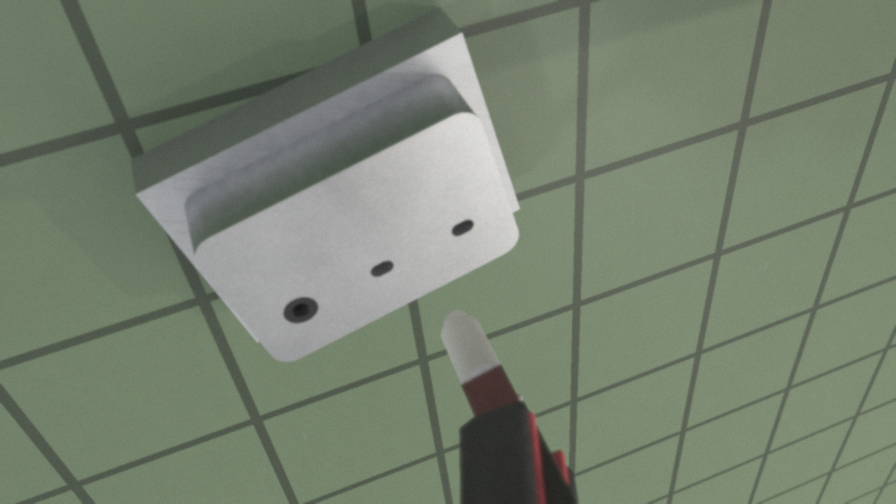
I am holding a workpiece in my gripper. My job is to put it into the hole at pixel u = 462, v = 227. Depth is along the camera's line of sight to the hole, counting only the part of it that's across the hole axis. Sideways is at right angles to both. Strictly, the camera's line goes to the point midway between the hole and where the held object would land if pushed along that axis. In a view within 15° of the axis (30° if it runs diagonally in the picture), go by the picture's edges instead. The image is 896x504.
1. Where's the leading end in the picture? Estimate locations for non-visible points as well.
(453, 316)
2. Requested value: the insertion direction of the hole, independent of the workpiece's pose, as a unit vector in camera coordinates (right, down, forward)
[-0.36, -0.62, 0.70]
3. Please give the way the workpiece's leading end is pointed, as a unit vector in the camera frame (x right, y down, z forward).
[-0.25, -0.47, 0.85]
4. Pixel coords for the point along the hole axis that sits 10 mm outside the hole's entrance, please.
(481, 258)
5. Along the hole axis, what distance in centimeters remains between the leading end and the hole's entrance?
1.99 cm
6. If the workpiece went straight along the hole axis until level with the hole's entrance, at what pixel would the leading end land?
(419, 251)
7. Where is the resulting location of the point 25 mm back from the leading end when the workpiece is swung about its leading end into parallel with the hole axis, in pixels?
(506, 416)
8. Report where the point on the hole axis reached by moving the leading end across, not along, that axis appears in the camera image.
(501, 290)
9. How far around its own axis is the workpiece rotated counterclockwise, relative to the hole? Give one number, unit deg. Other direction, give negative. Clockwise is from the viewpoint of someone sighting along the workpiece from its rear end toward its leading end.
+1
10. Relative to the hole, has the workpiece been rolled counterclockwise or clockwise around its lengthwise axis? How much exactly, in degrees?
Counterclockwise, 1°
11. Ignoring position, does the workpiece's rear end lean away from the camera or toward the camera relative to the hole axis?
Toward
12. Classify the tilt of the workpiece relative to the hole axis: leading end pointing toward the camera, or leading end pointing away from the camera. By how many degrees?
Away, 14°
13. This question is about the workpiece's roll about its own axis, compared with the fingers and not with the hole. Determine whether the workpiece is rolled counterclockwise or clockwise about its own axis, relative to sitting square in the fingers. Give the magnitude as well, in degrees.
Clockwise, 8°
